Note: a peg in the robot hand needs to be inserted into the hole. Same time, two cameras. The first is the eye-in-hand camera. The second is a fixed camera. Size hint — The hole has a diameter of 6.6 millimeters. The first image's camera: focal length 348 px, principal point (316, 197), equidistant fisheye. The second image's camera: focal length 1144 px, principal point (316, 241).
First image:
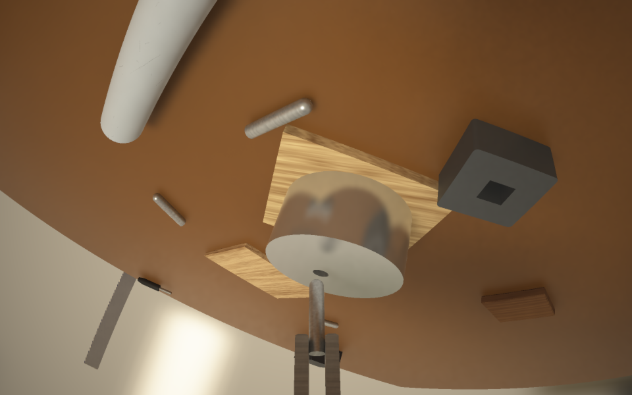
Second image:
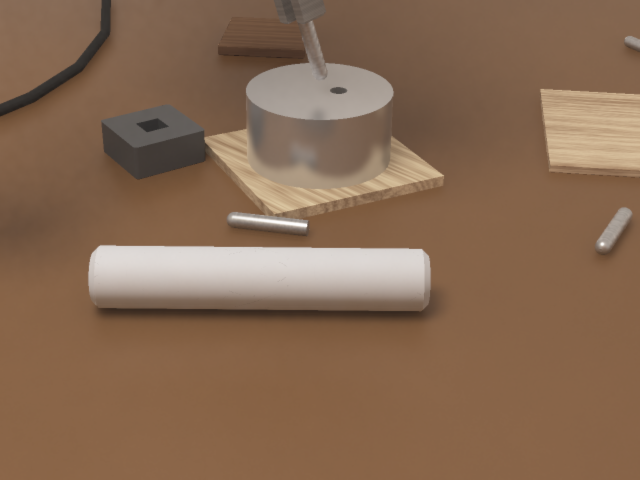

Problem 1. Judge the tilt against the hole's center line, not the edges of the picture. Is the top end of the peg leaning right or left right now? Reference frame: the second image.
Left
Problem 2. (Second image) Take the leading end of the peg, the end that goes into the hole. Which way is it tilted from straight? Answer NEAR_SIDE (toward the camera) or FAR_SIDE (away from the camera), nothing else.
NEAR_SIDE
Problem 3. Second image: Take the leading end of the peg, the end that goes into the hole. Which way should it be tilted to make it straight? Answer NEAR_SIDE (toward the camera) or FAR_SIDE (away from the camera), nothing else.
FAR_SIDE
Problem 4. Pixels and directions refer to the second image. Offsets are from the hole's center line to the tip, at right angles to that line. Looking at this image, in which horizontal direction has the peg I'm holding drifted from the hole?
To the left.
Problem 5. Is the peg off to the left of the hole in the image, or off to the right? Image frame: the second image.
It's off to the left.
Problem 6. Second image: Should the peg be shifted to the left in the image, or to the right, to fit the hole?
It should be shifted to the right.
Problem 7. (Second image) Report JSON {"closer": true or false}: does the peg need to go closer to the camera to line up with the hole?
{"closer": false}
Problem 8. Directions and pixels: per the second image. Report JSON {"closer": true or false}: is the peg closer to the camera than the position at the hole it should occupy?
{"closer": true}
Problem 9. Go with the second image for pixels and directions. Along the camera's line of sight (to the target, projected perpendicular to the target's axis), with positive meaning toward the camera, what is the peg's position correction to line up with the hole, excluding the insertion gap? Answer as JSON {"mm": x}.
{"mm": -5.5}
